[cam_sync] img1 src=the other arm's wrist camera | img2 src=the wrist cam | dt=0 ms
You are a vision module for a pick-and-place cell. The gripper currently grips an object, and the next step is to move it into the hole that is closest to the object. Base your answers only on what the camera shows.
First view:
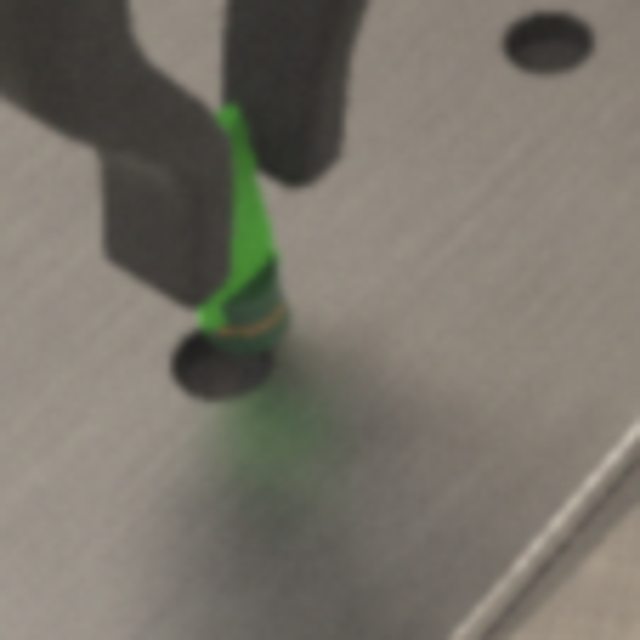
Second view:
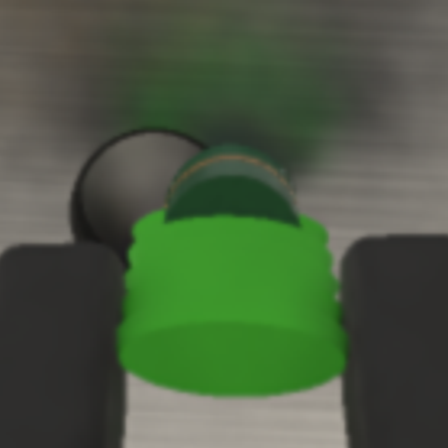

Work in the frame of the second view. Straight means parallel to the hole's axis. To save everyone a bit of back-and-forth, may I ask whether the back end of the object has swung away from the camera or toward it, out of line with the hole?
Toward
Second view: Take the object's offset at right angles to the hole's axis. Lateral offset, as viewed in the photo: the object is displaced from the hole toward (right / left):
Right
